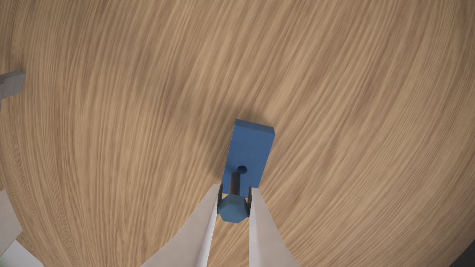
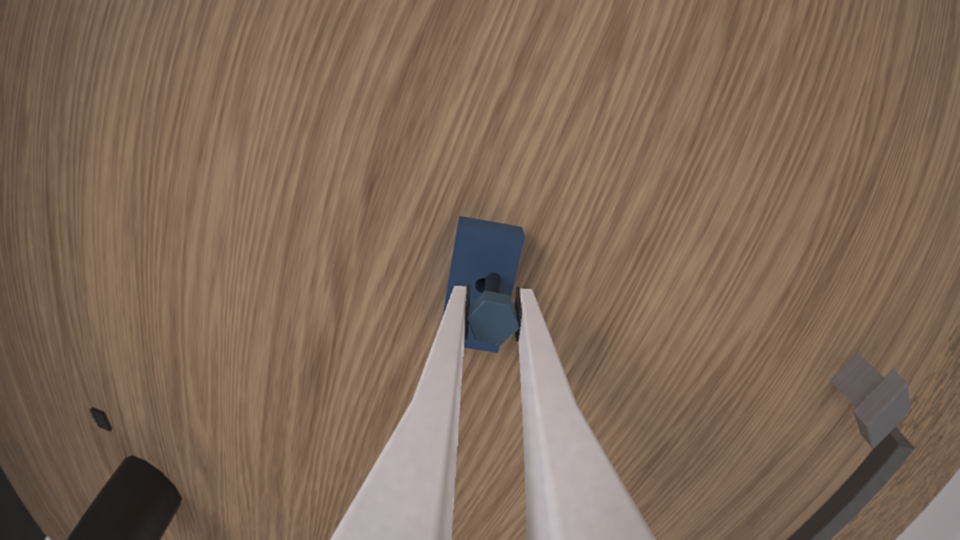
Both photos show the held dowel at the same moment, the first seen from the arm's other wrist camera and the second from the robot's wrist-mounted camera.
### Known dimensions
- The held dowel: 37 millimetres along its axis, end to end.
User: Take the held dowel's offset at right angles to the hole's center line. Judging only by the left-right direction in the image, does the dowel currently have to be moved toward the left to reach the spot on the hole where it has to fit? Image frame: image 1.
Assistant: No
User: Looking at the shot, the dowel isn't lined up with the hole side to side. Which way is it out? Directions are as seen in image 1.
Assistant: Left
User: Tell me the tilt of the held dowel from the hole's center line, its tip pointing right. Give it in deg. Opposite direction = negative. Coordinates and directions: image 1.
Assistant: -1
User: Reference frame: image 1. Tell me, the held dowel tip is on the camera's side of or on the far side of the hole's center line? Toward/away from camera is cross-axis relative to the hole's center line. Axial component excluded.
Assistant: Far side
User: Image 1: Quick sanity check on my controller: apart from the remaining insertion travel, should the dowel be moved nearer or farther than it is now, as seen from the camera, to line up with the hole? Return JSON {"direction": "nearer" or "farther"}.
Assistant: {"direction": "nearer"}
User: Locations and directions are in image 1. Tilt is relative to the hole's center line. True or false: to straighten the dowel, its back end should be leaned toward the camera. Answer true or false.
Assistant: true
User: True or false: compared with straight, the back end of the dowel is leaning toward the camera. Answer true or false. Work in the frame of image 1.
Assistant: false
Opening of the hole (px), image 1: (241, 170)
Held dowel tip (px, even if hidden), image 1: (235, 175)
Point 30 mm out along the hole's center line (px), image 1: (240, 198)
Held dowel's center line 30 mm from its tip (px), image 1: (233, 205)
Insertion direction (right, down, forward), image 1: [0.05, -0.38, 0.92]
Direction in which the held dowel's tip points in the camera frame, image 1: [0.03, -0.41, 0.91]
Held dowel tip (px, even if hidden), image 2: (493, 279)
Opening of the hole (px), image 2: (484, 286)
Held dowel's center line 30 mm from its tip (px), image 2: (493, 314)
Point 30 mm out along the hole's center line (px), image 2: (483, 323)
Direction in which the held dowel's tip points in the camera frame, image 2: [0.04, -0.35, 0.93]
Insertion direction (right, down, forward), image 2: [0.01, -0.38, 0.92]
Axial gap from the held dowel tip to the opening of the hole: 1.5 mm
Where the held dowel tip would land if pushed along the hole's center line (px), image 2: (493, 278)
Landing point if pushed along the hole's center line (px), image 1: (236, 173)
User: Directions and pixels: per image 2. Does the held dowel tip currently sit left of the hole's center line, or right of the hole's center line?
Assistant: Right
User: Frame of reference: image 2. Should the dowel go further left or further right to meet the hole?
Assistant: left
